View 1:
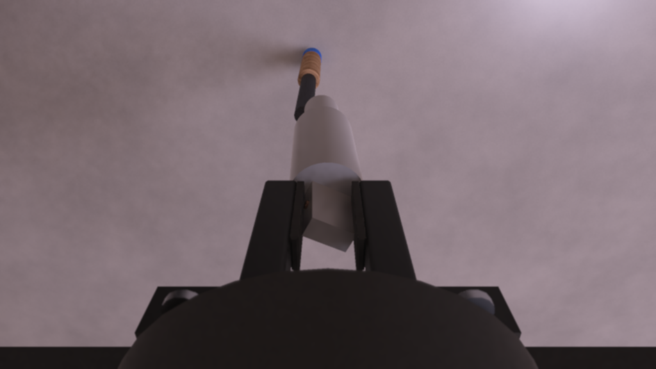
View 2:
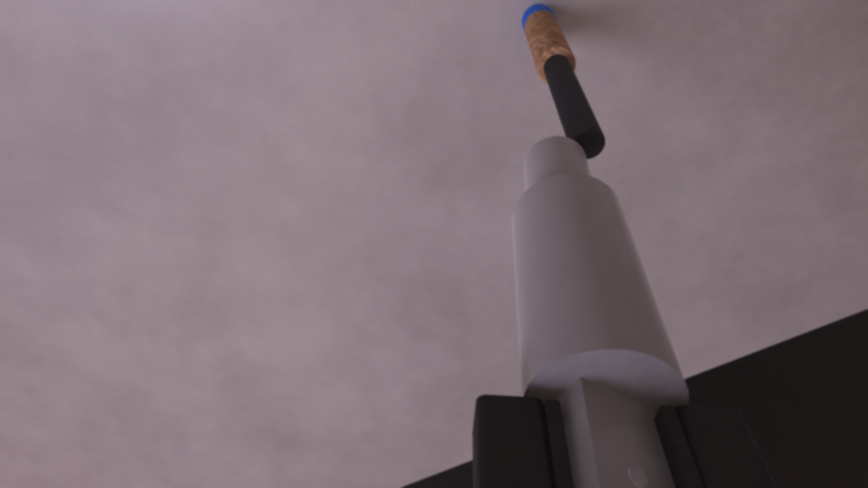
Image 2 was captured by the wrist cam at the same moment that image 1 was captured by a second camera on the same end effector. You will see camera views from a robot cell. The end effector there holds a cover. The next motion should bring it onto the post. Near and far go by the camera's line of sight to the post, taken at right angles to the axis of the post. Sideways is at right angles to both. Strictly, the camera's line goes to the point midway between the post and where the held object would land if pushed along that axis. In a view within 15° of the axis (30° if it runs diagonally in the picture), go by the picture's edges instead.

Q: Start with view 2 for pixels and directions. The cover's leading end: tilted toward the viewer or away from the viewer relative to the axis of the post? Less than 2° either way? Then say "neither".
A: neither
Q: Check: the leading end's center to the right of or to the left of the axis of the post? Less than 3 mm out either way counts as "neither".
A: Left
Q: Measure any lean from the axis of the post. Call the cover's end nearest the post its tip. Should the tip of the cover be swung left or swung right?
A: It should be swung left.
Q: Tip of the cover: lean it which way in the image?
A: Left
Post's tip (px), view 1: (303, 116)
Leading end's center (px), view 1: (321, 111)
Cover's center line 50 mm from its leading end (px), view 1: (324, 165)
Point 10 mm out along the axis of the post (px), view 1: (302, 124)
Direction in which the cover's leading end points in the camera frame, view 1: [-0.04, -0.50, 0.87]
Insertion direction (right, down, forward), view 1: [0.00, -0.49, 0.87]
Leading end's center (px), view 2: (554, 163)
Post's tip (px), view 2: (587, 144)
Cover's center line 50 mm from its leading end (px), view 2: (583, 307)
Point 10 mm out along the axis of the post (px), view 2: (595, 164)
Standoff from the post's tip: 3.8 mm
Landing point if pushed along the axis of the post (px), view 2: (552, 156)
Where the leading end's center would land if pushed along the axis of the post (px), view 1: (321, 108)
